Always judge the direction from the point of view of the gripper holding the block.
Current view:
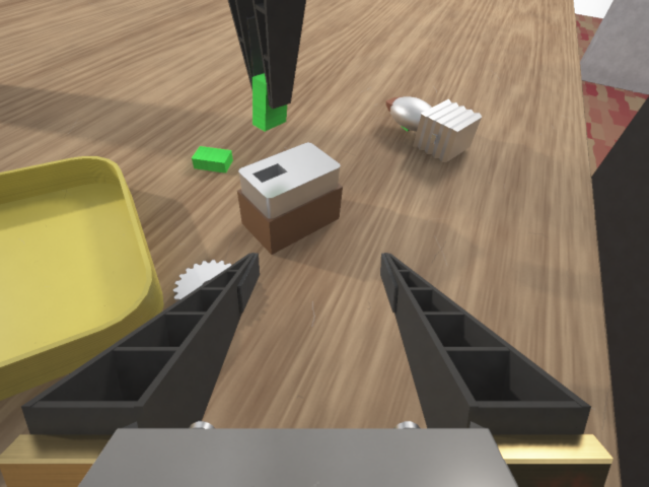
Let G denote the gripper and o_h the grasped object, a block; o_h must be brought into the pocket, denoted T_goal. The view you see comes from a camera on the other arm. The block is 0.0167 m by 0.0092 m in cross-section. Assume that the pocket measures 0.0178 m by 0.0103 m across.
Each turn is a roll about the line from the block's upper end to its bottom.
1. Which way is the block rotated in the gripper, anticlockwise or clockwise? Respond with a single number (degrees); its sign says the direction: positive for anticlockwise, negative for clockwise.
+16
